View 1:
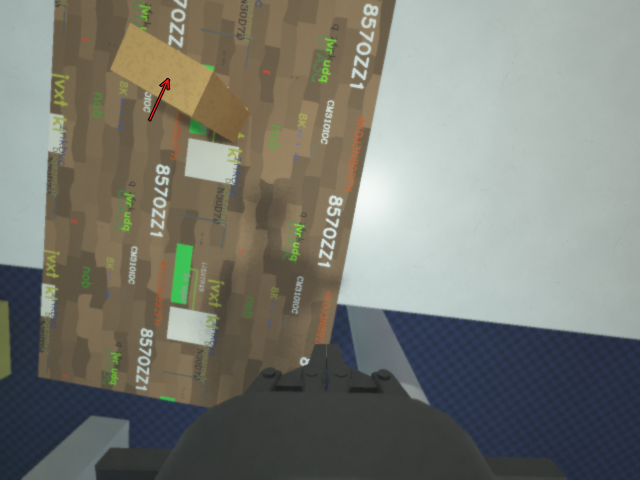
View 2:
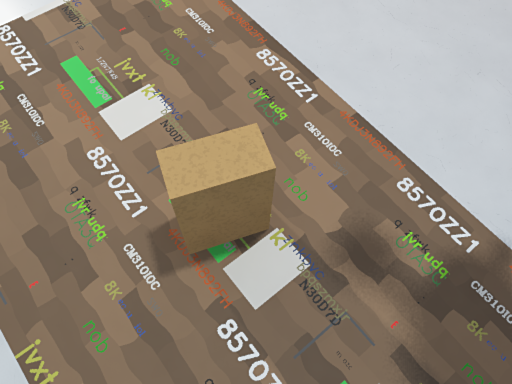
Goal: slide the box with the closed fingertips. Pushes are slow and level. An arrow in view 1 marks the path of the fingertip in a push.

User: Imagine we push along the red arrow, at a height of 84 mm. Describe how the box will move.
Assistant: It starts to tip over.
